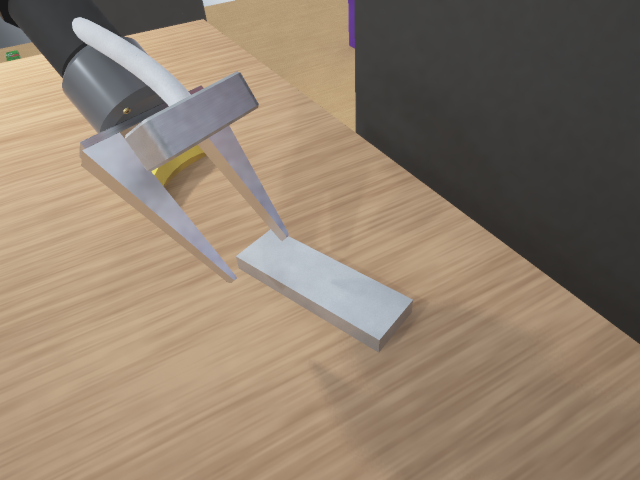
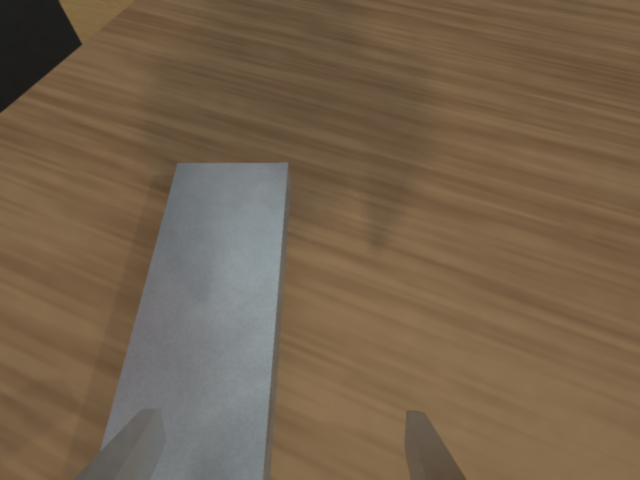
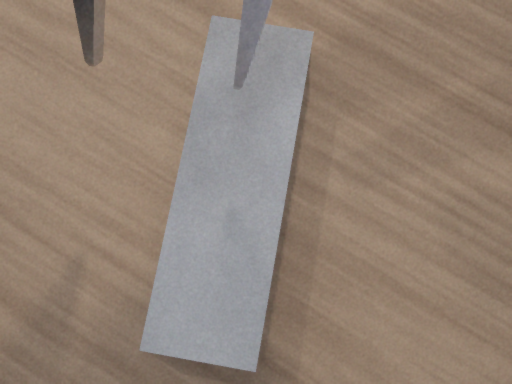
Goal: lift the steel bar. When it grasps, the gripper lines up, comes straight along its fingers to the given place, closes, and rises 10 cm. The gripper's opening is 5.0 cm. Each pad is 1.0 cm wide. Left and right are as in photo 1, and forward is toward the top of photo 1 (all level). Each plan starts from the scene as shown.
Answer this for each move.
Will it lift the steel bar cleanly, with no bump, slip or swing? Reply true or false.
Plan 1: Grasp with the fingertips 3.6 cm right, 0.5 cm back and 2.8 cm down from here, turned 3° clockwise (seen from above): false
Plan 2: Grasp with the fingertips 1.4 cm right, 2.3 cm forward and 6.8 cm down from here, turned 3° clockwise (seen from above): false
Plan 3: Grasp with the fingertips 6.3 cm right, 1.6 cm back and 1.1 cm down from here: false
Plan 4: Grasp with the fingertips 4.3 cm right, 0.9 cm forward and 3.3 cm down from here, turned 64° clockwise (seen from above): false
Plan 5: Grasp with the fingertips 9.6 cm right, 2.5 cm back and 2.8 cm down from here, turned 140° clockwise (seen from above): false
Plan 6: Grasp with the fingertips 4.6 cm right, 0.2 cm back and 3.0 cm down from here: true
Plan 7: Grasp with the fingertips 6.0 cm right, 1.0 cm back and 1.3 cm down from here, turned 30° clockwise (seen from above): false
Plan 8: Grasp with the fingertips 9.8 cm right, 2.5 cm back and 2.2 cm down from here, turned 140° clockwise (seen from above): false
